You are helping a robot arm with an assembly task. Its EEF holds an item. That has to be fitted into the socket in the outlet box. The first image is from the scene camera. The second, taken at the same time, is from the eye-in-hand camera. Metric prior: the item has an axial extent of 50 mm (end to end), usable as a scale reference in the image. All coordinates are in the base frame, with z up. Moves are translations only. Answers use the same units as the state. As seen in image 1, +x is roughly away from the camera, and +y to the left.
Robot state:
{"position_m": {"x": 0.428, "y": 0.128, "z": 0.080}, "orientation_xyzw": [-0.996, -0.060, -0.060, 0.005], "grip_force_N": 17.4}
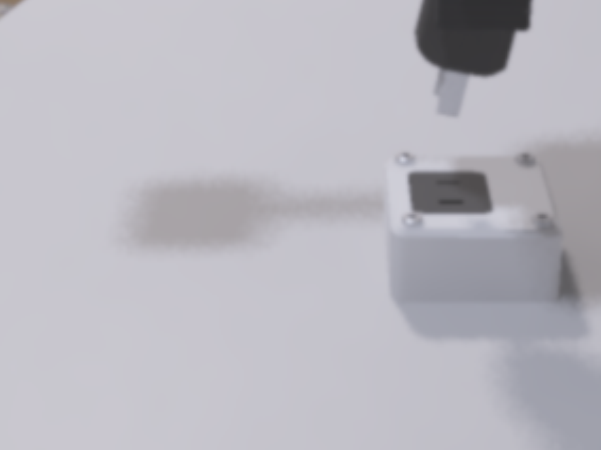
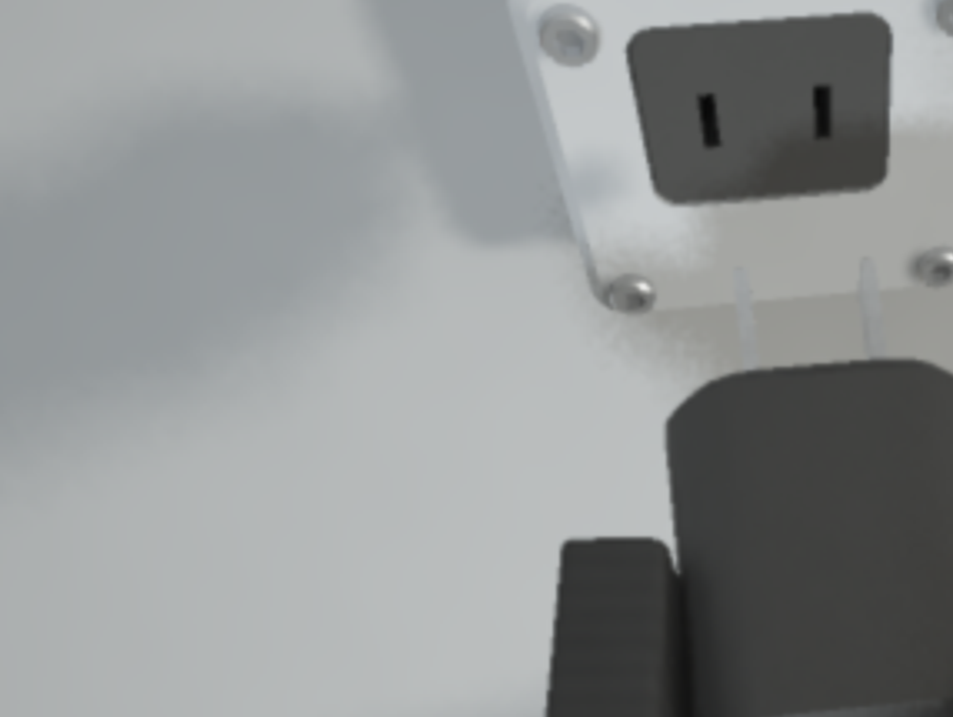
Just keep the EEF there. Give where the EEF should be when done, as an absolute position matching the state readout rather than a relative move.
{"x": 0.428, "y": 0.128, "z": 0.080}
